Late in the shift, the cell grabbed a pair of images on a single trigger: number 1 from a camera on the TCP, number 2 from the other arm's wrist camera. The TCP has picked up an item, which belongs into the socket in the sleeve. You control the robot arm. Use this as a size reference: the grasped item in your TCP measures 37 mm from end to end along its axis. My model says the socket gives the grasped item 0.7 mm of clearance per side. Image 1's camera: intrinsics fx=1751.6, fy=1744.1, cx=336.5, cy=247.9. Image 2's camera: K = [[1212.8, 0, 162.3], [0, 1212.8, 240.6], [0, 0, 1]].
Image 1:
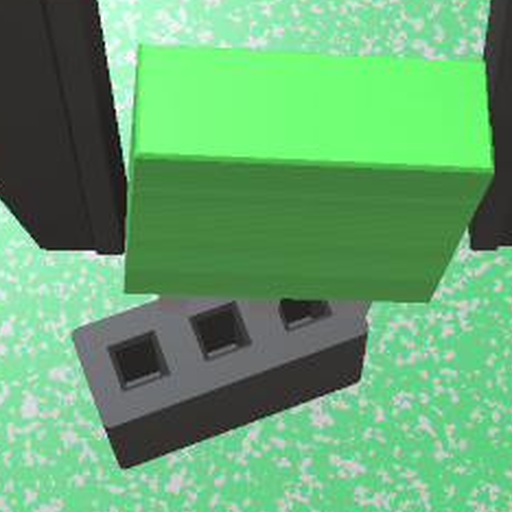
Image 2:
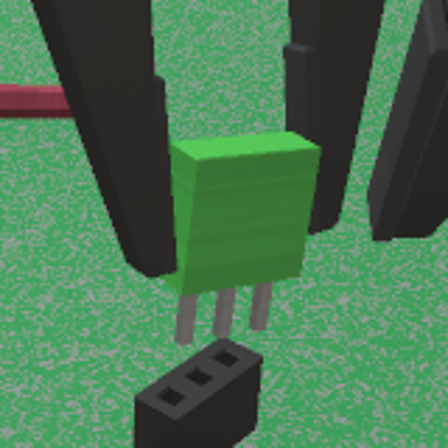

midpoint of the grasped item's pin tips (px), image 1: [262, 302]
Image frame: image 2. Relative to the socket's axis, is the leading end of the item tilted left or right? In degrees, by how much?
left, 3 deg
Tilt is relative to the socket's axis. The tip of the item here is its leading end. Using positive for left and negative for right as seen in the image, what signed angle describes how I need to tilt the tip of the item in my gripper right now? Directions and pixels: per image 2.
-3°
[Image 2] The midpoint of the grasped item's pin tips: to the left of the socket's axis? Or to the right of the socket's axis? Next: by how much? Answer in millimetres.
right, 3.2 mm
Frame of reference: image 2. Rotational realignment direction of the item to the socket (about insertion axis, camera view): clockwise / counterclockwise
counterclockwise
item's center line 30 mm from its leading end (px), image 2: [241, 180]
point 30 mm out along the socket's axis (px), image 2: [209, 233]
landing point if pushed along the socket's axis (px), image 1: [263, 328]
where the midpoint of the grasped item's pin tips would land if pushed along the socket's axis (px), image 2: [218, 369]
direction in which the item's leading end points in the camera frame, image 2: [-0.10, 0.91, 0.39]
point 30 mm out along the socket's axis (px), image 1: [207, 214]
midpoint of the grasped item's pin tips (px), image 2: [220, 335]
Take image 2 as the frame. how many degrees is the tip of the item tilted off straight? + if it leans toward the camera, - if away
+7°
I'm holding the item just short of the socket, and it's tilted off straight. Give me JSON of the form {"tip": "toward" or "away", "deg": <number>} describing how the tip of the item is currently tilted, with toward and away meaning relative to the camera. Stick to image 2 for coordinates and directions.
{"tip": "toward", "deg": 7}
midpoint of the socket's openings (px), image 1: [220, 331]
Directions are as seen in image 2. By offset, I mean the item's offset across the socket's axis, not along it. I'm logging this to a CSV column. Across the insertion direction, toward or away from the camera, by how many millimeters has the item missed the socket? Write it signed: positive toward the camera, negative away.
-2.4
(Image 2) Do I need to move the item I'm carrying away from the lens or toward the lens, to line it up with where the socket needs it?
I need to move it toward the lens.
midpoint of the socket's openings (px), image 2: [200, 375]
